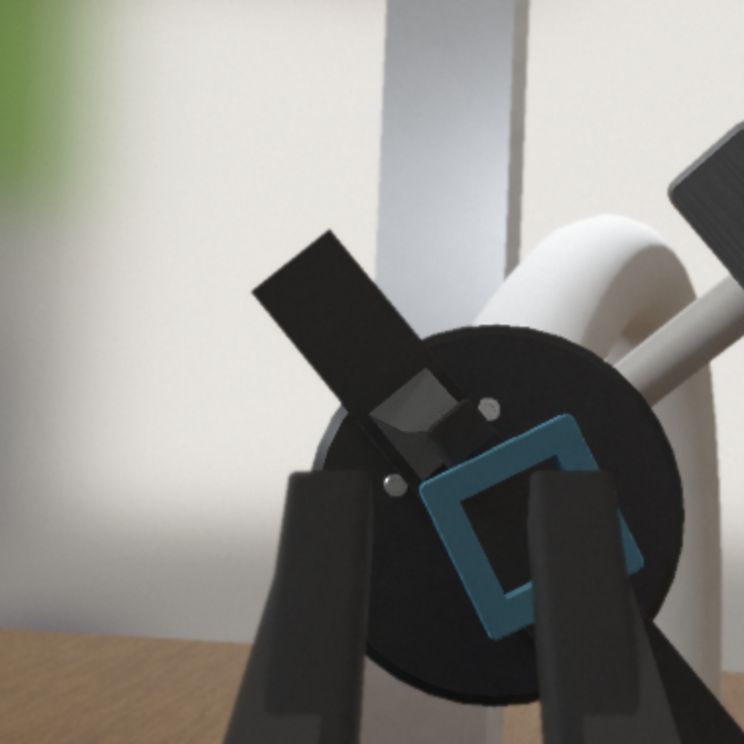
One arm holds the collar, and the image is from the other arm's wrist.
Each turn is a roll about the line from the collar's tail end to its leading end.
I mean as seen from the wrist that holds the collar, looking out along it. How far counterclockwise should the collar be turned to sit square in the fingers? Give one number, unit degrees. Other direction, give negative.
-13.4

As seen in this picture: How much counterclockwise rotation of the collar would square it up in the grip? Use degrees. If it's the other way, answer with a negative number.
13.4
